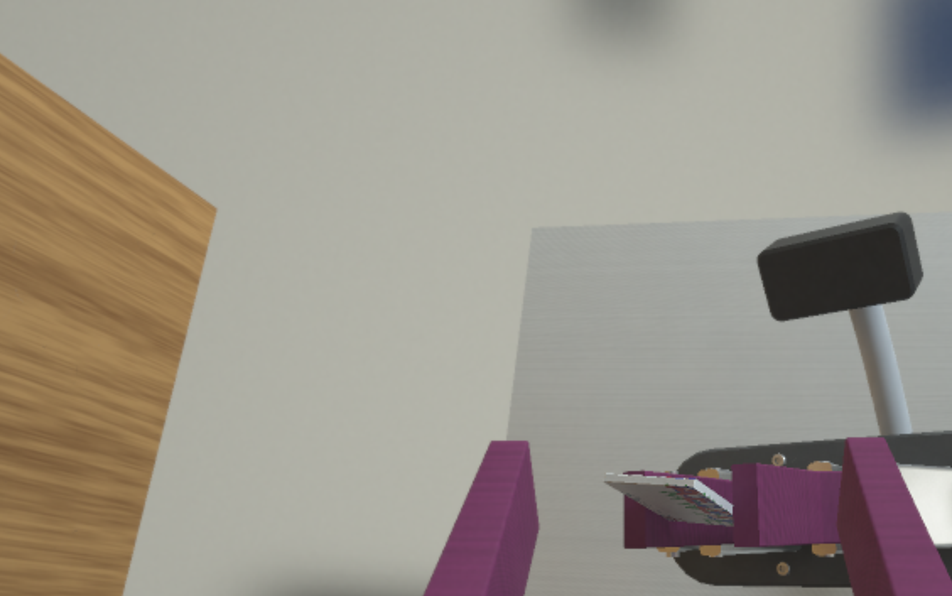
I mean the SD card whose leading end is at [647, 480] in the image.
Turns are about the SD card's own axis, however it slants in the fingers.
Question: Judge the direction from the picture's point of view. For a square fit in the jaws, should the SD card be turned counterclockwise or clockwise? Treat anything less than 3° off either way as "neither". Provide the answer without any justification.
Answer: counterclockwise

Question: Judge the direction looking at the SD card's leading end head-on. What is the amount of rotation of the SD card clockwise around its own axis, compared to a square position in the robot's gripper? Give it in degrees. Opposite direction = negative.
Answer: +6

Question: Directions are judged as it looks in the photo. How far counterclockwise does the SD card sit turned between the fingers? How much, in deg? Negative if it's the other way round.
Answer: -6

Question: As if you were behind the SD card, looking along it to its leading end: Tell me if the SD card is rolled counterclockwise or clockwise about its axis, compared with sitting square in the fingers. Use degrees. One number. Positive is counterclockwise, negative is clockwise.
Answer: +6
